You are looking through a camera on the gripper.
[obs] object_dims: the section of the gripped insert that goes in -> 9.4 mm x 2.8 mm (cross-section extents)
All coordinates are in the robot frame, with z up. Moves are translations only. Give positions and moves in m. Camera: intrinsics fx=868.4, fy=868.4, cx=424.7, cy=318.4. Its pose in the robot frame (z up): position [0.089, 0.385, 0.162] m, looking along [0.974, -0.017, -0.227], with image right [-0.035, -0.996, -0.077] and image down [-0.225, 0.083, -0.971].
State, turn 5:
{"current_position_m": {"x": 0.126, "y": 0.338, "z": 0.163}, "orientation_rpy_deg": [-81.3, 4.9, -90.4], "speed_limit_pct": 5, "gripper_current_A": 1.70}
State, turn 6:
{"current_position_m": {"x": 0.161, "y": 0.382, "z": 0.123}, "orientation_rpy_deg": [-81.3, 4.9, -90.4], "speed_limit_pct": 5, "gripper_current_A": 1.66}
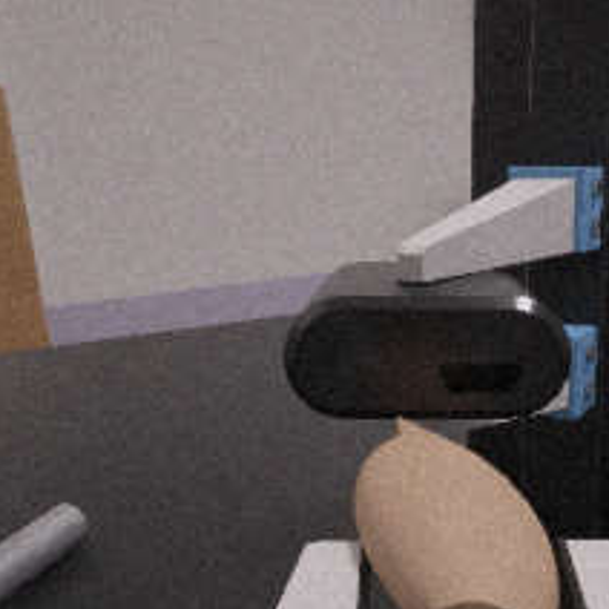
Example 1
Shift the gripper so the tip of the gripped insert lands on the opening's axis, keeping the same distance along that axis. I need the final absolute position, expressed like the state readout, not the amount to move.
{"x": 0.162, "y": 0.374, "z": 0.130}
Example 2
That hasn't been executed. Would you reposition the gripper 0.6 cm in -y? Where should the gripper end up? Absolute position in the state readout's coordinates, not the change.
{"x": 0.161, "y": 0.376, "z": 0.123}
